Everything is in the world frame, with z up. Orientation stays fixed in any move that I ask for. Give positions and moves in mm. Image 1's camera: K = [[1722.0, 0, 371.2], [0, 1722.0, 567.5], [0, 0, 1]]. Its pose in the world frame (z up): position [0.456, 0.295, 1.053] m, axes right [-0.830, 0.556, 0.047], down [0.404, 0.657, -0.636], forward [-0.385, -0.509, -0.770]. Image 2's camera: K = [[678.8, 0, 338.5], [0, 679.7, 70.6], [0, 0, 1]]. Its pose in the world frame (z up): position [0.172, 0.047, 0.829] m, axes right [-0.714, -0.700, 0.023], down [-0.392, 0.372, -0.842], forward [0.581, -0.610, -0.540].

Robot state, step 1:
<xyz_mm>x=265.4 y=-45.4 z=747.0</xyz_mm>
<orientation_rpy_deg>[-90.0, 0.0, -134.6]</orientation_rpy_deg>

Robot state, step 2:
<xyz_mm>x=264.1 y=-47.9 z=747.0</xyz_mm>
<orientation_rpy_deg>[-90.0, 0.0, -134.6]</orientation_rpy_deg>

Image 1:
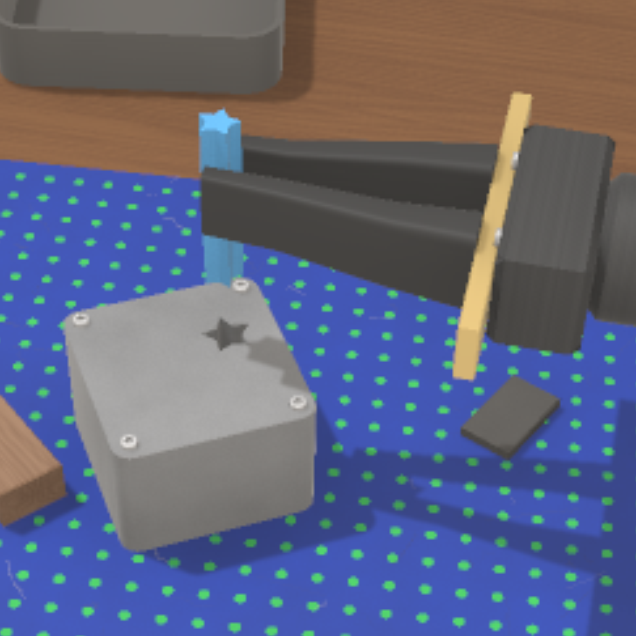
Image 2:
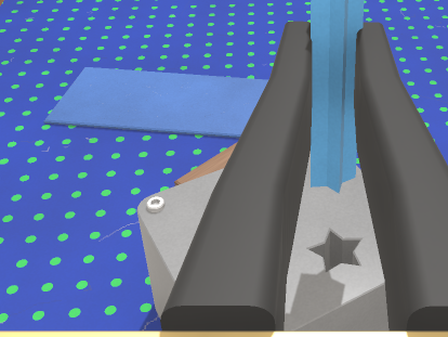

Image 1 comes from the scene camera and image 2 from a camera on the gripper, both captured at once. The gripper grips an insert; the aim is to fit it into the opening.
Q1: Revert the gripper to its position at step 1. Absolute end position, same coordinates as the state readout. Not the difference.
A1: x=265.4 y=-45.4 z=747.0
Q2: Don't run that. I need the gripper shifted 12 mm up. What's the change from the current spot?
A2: x=0.0 y=0.0 z=12.0
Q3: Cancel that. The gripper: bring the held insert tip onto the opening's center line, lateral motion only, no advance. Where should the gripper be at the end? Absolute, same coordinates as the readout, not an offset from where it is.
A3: x=262.1 y=-48.8 z=747.0
